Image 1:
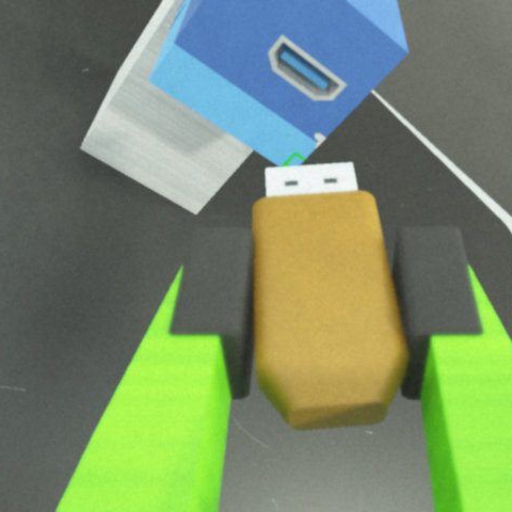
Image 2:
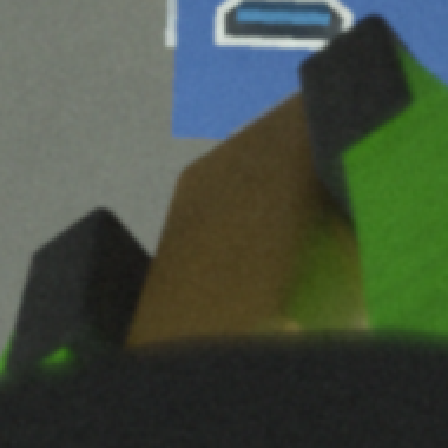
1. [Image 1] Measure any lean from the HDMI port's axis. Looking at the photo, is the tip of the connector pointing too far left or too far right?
It's pointing too far left.
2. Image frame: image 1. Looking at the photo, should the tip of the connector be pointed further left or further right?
It should be pointed further right.
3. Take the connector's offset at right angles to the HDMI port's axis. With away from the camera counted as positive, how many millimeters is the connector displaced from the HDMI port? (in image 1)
2 mm
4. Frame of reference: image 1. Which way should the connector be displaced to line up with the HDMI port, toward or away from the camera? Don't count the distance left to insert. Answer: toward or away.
toward
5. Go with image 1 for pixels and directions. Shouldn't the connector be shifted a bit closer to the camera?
Yes
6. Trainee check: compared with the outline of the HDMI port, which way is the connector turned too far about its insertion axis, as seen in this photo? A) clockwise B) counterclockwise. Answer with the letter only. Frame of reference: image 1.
B
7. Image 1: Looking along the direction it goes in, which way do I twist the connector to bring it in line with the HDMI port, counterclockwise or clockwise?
Twist it 40° clockwise.
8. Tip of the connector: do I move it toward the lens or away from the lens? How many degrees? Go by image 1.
Away from the lens, 4°
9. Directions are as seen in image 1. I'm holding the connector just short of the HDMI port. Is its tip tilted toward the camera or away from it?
Toward the camera.
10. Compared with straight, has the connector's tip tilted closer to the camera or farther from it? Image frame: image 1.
Closer to the camera.
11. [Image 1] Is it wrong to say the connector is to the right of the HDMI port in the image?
No
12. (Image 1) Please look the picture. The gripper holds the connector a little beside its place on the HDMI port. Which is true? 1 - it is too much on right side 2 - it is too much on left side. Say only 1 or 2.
1
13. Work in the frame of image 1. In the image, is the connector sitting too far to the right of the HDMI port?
Yes
